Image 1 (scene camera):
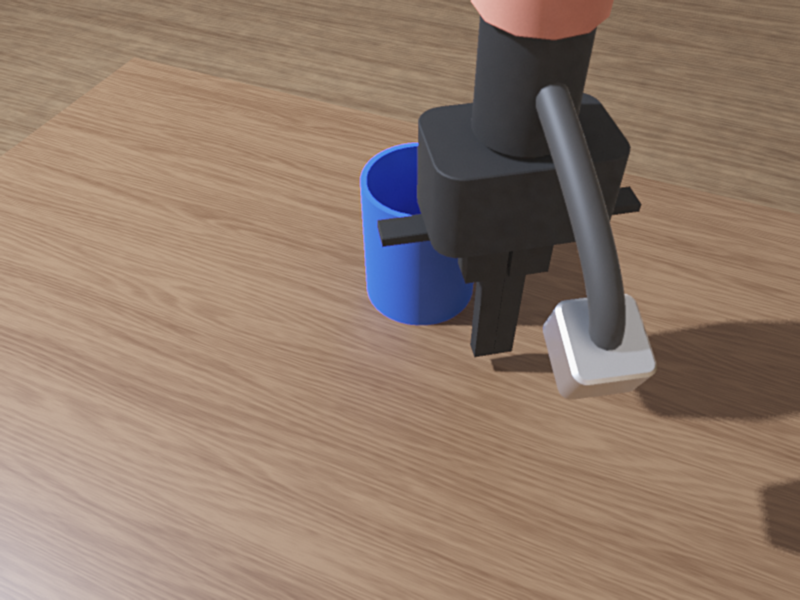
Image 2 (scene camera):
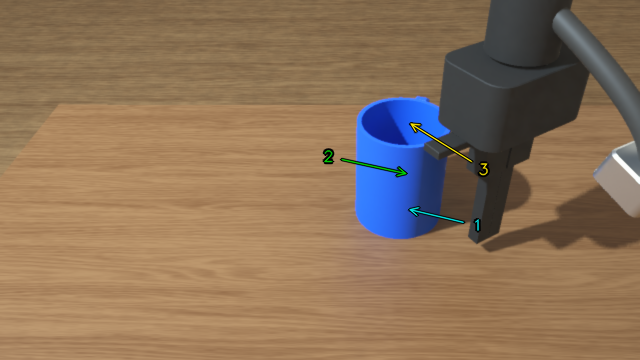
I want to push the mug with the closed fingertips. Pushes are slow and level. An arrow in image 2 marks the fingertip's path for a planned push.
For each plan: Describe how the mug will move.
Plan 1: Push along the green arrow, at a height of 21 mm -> It slides, and turns clockwise by about 20° (seen from above).
